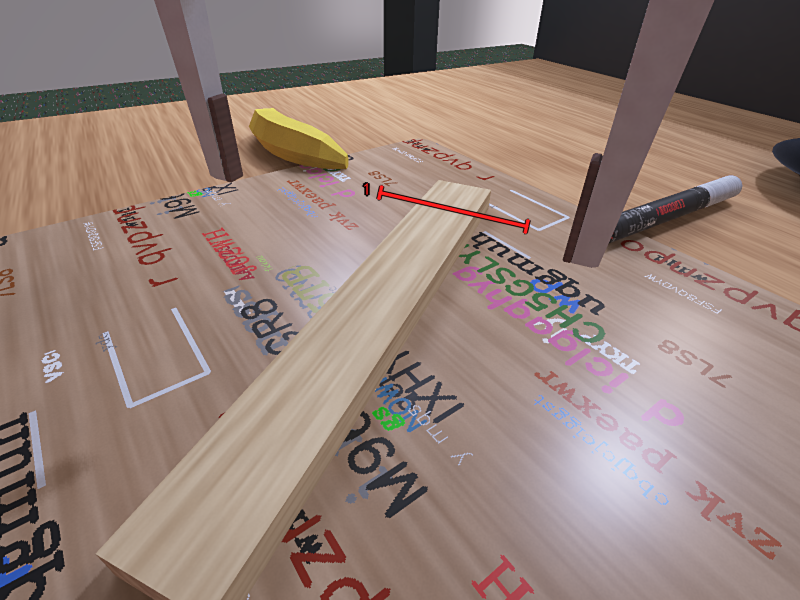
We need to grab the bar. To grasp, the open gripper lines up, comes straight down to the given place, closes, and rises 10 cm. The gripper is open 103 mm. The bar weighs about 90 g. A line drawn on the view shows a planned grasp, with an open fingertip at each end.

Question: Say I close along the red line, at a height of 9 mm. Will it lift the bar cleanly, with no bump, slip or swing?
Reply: Yes.
